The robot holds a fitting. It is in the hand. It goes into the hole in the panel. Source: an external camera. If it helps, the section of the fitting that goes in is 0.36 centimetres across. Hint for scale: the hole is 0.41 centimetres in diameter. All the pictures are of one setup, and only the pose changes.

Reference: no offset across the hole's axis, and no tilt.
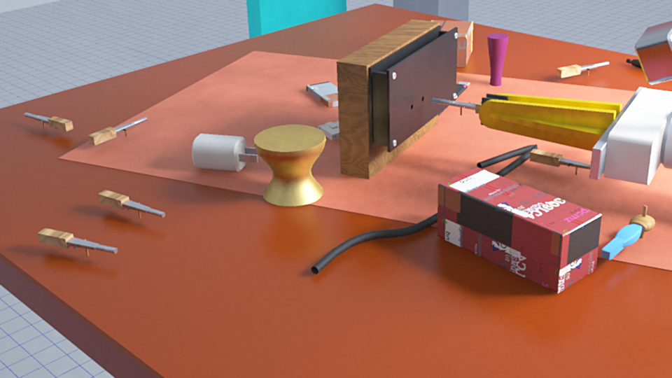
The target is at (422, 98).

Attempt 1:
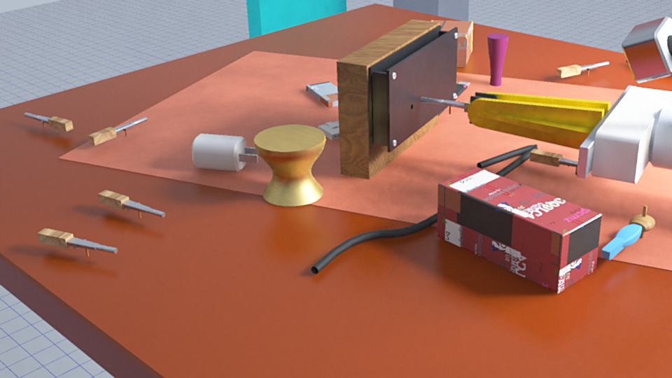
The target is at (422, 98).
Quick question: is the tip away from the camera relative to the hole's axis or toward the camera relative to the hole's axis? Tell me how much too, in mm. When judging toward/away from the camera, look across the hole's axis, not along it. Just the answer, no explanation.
Toward, 6.1 mm

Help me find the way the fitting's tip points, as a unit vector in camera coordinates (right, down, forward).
[-0.87, -0.18, 0.46]

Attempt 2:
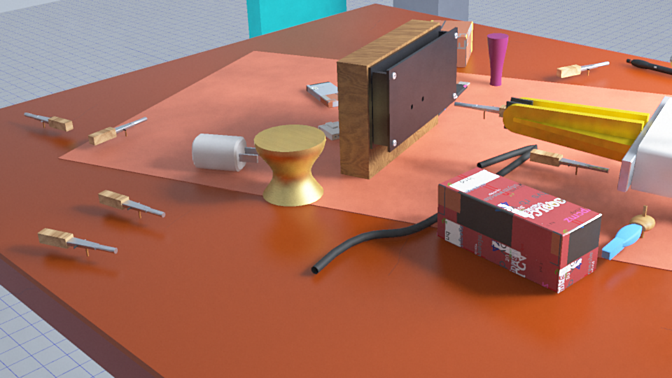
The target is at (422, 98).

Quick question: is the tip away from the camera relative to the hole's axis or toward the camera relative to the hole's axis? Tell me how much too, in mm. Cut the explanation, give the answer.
Away, 0.2 mm

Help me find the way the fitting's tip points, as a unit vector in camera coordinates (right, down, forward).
[-0.87, -0.18, 0.47]

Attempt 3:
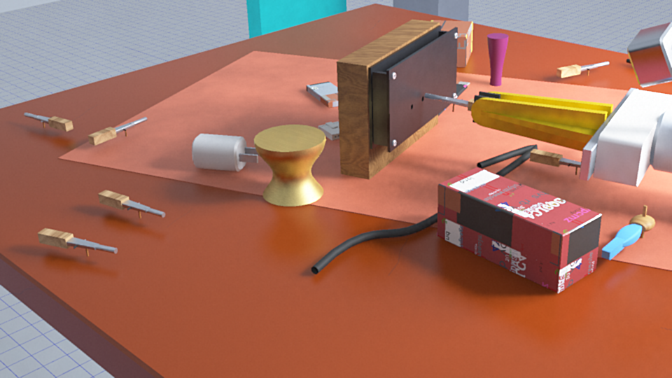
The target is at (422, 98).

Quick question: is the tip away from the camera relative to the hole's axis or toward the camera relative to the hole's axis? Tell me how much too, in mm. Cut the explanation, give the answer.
Toward, 1.1 mm

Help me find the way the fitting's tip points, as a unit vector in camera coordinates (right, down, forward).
[-0.87, -0.24, 0.44]

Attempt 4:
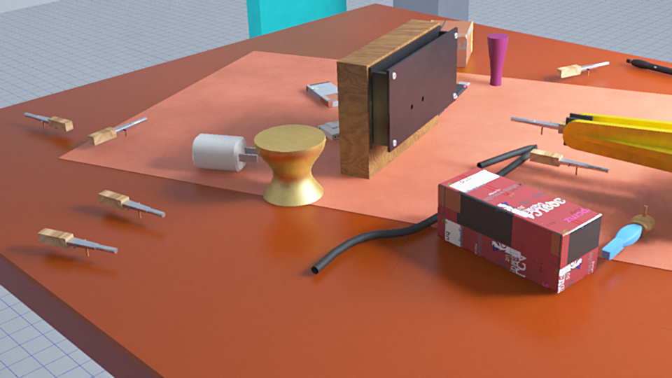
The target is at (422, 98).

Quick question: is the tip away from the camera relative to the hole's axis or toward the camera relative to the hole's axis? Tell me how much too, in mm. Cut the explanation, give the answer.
Away, 8.1 mm

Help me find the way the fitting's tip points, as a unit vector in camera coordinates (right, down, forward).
[-0.87, -0.20, 0.45]

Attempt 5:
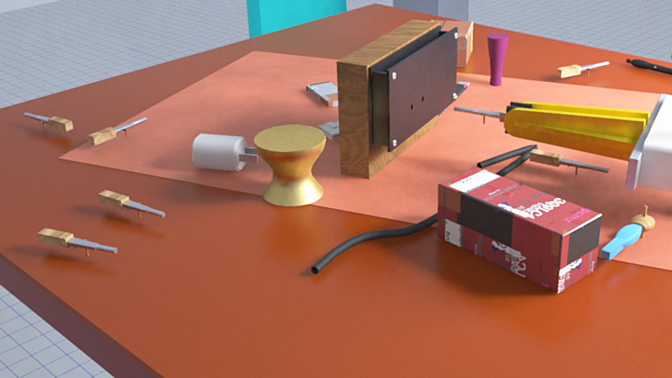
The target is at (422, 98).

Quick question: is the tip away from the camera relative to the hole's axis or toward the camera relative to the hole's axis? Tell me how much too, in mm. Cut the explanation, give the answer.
Away, 0.3 mm

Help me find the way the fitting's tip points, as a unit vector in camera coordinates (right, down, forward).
[-0.89, -0.18, 0.42]

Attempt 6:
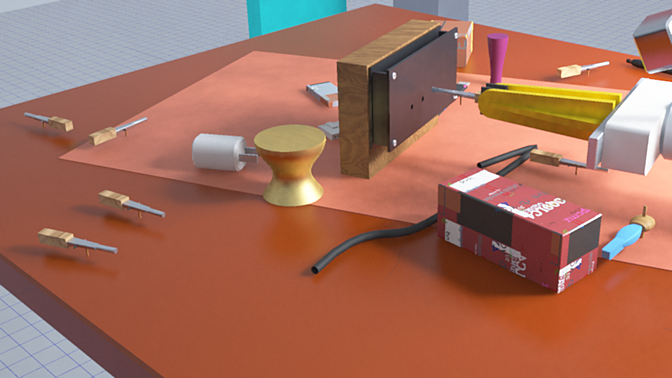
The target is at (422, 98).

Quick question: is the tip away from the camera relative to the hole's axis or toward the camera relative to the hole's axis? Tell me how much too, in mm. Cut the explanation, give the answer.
Toward, 3.4 mm

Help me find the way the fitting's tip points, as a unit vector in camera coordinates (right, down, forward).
[-0.85, -0.20, 0.48]
